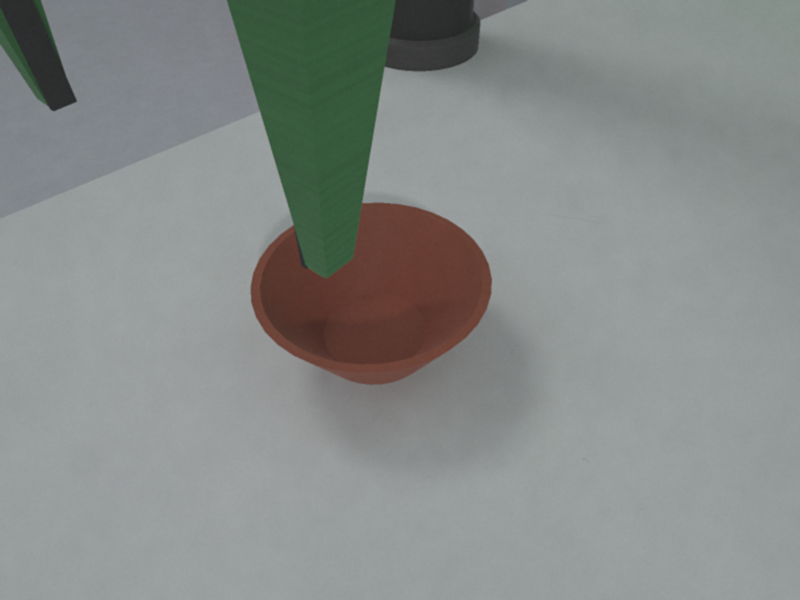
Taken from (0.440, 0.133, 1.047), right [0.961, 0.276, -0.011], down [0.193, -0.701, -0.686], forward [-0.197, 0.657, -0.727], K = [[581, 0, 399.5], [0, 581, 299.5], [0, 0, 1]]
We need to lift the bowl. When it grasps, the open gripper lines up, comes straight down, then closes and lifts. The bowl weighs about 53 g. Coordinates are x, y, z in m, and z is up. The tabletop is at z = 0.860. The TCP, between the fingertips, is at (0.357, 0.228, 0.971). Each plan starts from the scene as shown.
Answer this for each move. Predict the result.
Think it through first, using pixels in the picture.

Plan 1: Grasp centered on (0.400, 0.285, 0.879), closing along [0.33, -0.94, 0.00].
Open fingertips: (406, 227) and (424, 405)
Their height above the table: 0.019 m
Way in: clear.
The fingers overlap it by 0.016 m from their tips.
Width at the pads: 0.084 m
Once gripped, the pads press on it about 20° from head-on.
Weight: about 53 g
Center of mass: (373, 310), 0.016 m horizontally from the middle of where it's gripped
The pads can hold that.
Answer: It's held firmly, and lifts cleanly.

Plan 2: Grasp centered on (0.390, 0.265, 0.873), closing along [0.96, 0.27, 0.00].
Open fingertips: (251, 346) and (495, 346)
Their height above the table: 0.013 m
Way in: clear.
The fingers overlap it by 0.023 m from their tips.
Width at the pads: 0.084 m
Once gripped, the pads press on it about 5° from head-on.
Weight: about 53 g
Center of mass: (373, 310), 0.016 m horizontally from the middle of where it's gripped
The pads can hold that.
Answer: It's held firmly, and lifts cleanly.
